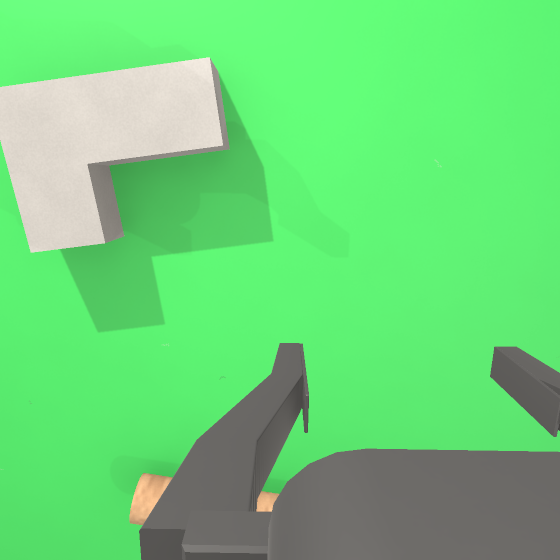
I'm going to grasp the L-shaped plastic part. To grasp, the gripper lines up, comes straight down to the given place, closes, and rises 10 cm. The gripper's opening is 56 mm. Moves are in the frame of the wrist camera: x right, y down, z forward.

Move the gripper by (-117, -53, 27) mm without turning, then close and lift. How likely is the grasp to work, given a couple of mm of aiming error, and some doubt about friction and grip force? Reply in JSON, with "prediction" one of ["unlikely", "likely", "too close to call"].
{"prediction": "too close to call"}
